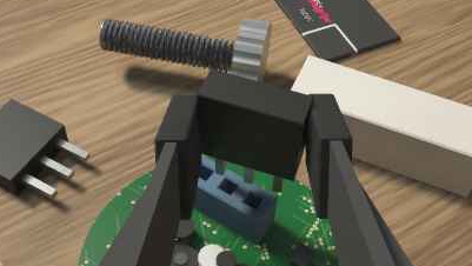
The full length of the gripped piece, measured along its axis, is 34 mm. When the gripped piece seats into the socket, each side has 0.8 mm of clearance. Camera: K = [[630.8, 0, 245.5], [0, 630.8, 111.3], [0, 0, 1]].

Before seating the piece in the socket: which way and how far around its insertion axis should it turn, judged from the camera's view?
clockwise 14.2°
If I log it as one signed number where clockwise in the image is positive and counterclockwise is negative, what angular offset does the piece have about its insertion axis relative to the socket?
-14.2°
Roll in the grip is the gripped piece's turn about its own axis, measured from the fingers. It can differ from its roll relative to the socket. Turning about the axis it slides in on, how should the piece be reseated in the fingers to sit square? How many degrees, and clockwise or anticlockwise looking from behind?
18.4 degrees anticlockwise
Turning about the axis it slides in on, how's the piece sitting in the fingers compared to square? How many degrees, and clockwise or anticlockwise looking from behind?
18.4 degrees clockwise
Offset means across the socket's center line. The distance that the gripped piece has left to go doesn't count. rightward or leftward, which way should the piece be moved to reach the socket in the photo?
leftward
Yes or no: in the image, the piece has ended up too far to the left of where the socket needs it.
No
